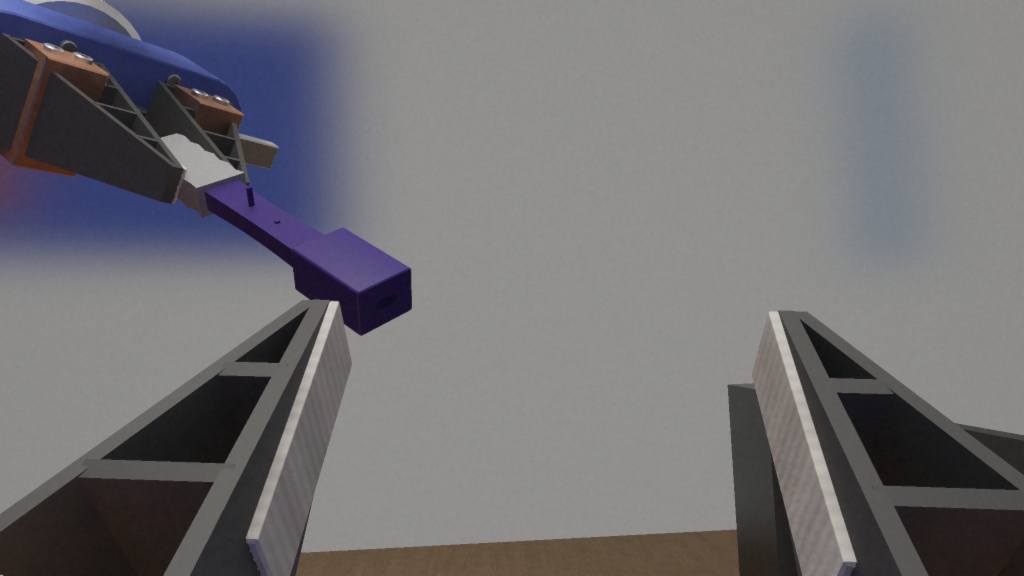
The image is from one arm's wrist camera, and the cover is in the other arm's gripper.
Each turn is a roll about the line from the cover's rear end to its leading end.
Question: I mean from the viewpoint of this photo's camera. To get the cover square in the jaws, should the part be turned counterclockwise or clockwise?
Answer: clockwise
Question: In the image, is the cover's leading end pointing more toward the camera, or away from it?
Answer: toward
